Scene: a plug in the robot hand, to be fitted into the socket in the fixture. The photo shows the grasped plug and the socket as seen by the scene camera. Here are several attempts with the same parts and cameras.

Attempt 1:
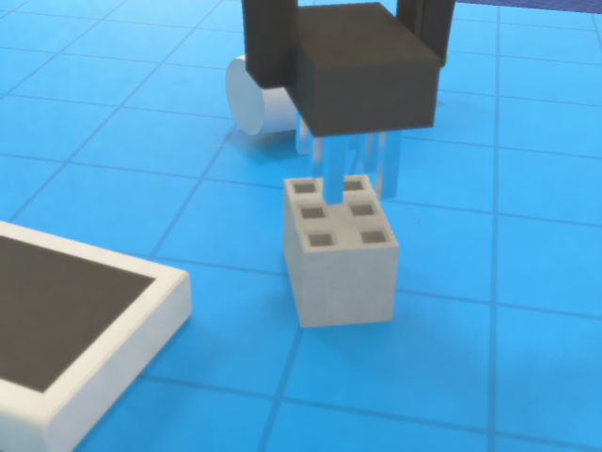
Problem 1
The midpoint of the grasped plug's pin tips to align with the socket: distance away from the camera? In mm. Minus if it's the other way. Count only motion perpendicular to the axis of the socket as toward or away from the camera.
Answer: 3.6
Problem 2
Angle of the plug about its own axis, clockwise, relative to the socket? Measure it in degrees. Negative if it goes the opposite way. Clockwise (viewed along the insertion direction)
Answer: -6
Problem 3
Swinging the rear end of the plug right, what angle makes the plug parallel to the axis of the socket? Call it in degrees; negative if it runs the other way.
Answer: 0
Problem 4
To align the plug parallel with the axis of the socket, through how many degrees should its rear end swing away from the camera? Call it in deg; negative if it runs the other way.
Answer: 0
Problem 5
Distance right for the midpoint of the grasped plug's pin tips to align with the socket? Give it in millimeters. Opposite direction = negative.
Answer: -0.9
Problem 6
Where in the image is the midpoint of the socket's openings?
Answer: x=337, y=209

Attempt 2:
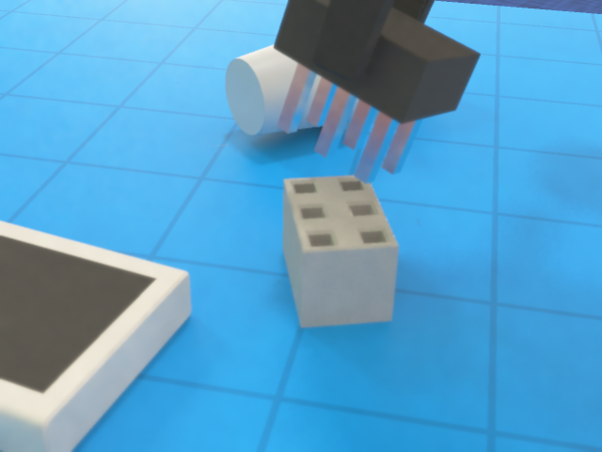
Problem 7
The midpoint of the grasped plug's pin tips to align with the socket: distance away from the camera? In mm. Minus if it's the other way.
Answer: -8.6
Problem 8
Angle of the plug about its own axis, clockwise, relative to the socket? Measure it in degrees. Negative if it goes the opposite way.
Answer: -43
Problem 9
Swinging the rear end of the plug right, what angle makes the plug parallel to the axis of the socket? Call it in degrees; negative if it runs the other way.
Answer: -17
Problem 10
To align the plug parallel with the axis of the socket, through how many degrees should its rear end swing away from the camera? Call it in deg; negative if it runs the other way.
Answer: -3
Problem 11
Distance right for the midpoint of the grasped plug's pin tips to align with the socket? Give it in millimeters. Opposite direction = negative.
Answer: 0.5
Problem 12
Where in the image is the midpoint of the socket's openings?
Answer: x=337, y=209

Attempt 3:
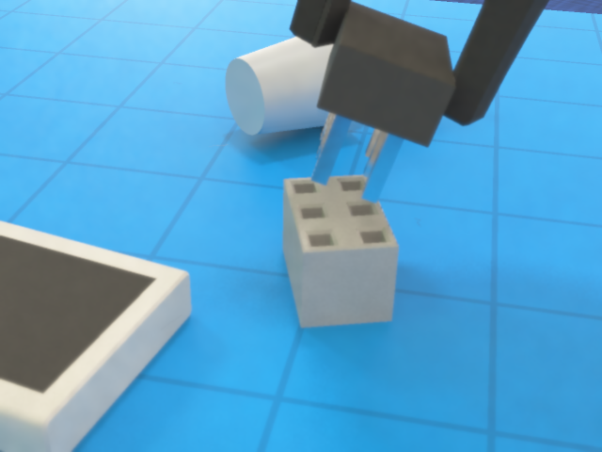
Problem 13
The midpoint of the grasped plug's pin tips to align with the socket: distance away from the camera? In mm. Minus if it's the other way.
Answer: -5.2
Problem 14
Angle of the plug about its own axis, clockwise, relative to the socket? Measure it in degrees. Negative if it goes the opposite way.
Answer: 15
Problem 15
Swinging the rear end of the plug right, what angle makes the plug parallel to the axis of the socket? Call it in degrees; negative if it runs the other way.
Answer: -17
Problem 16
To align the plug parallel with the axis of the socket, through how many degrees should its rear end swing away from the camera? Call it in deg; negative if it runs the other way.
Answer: -3
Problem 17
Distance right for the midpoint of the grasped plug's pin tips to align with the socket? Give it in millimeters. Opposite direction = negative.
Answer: -1.7
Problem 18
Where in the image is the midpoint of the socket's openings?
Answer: x=337, y=209

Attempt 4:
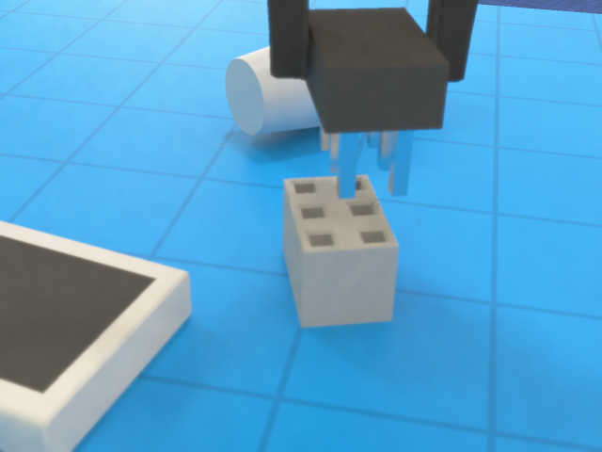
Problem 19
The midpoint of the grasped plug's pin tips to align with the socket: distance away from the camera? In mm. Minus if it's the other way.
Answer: -4.7
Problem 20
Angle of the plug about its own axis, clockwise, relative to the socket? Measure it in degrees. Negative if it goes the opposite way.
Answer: 0
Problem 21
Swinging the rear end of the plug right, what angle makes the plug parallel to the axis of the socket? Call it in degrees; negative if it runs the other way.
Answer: 0
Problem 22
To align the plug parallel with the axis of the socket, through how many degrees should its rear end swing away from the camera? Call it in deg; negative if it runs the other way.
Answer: 0
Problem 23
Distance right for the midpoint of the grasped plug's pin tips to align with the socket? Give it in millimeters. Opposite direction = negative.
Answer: -5.0
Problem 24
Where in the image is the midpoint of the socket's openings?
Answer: x=337, y=209

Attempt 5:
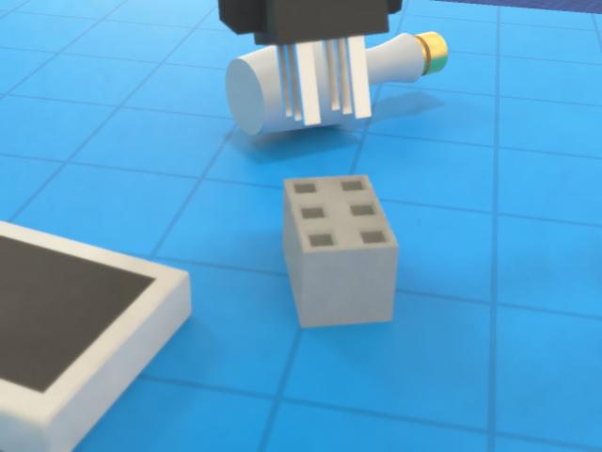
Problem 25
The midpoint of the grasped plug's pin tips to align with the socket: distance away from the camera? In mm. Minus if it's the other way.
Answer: -15.9
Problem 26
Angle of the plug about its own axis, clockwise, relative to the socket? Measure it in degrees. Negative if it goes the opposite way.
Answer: -4
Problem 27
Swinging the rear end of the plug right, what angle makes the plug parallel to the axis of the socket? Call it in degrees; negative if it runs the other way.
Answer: 9
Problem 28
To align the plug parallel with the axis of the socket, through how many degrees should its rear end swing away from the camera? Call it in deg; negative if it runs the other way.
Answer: -18
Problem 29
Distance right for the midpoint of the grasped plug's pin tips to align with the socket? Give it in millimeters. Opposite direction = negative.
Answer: 4.1
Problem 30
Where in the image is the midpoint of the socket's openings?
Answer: x=337, y=209
